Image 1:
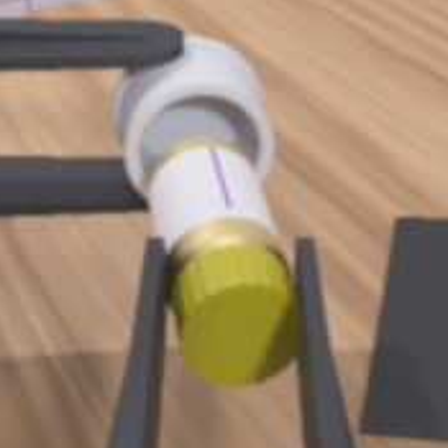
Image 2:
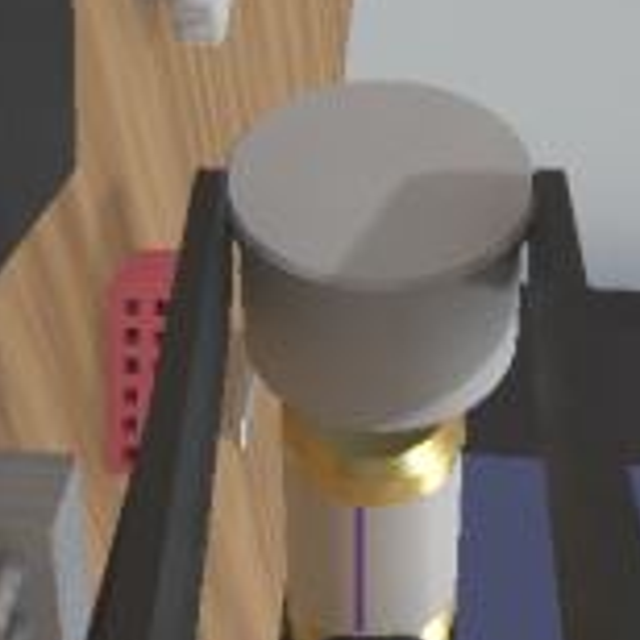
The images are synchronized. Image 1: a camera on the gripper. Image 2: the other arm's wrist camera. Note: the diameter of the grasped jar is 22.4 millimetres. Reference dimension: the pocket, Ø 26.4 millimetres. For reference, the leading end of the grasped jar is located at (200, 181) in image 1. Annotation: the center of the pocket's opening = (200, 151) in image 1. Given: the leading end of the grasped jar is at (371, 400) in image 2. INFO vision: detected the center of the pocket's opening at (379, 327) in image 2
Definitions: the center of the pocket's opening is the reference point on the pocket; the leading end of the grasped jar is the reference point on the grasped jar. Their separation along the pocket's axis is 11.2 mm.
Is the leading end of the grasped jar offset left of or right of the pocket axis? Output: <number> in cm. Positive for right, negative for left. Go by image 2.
-0.10
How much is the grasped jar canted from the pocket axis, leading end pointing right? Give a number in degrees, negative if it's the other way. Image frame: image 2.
0
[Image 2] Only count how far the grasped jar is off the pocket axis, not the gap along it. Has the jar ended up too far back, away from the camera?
No
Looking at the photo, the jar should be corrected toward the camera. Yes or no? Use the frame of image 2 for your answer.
No
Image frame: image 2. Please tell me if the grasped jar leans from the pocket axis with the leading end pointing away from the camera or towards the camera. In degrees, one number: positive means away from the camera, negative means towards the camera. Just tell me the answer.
0
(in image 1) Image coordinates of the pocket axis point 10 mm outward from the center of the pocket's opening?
(206, 173)
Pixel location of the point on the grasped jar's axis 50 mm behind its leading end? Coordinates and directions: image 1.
(239, 324)
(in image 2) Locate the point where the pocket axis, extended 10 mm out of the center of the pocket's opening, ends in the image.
(379, 385)
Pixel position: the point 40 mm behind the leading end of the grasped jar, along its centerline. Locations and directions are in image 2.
(371, 604)
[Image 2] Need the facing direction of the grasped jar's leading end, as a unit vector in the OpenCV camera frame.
[-0.01, -0.80, -0.60]
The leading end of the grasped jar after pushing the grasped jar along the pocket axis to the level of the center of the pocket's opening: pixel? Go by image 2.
(371, 335)
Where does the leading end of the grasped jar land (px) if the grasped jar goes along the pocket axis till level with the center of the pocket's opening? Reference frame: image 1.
(193, 156)
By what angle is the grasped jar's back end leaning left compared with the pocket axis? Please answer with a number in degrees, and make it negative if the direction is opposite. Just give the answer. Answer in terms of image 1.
0
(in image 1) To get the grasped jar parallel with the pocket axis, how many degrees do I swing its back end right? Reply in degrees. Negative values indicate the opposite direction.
0
